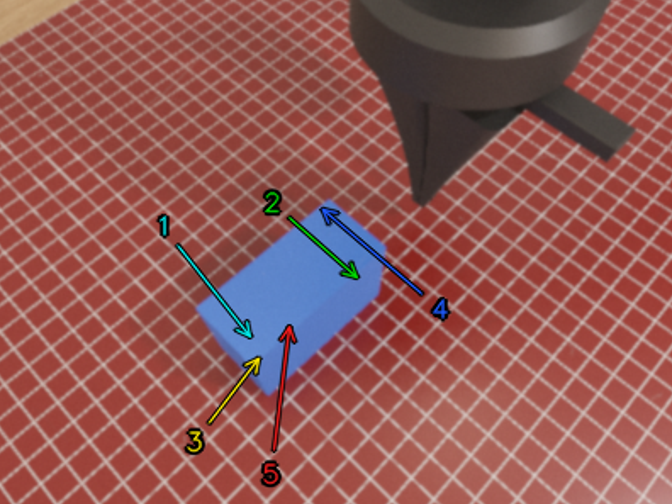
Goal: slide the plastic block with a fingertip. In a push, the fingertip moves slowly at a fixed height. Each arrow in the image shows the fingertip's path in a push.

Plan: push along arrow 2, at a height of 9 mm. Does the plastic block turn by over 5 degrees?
Yes
